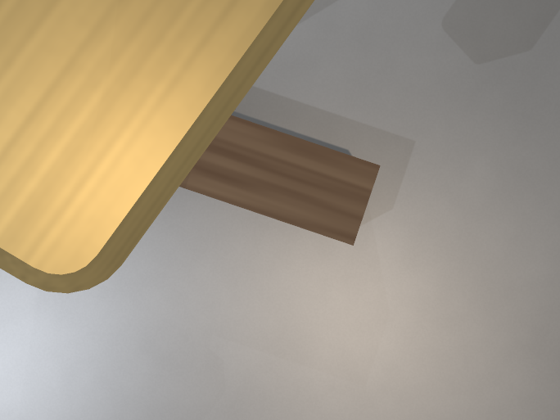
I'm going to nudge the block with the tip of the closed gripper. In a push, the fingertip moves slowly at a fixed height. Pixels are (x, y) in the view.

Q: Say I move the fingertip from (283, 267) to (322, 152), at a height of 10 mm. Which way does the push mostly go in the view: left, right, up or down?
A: up

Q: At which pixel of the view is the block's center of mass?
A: (259, 171)

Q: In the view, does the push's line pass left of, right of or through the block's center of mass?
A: Right of it

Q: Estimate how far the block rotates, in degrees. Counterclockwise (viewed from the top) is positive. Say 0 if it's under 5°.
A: 51
